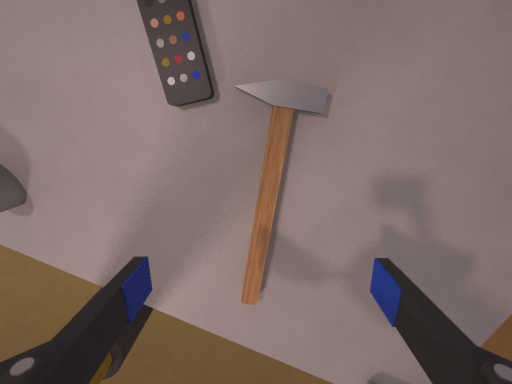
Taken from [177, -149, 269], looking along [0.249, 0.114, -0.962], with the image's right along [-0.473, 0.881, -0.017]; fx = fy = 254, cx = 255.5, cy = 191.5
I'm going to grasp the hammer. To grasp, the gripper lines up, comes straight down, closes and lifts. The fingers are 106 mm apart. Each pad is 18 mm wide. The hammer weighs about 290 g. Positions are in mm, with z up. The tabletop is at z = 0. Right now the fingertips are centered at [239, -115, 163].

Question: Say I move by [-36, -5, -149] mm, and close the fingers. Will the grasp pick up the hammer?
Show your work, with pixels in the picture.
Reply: Open fingertips: [221, 158] and [326, 158]
Their height above the table: 14 mm
Way in: clear.
The fingers overlap it by 3 mm from their tips.
Width at the pads: 22 mm
Once gripped, the pads press on it head-on.
Weight: about 290 g
Center of mass: [284, 115], 41 mm horizontally from the middle of where it's gripped
The pads can hold that.
Answer: Yes

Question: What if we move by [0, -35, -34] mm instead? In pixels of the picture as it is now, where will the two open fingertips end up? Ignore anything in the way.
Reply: [120, 215] and [298, 215]

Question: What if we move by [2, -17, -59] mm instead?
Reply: [161, 215] and [314, 216]
